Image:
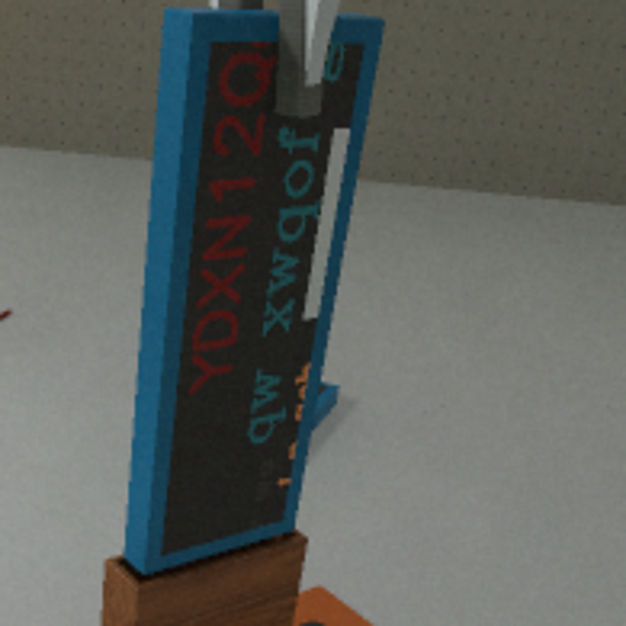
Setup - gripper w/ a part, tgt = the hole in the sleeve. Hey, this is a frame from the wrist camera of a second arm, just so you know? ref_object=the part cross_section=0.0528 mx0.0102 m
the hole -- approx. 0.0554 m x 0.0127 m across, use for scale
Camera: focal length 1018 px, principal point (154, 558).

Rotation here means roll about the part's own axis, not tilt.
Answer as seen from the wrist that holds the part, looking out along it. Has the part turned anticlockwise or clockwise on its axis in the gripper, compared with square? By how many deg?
5.5° clockwise
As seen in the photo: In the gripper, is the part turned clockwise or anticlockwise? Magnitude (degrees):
5.5° clockwise
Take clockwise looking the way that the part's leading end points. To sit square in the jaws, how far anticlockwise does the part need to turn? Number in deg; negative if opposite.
5.5
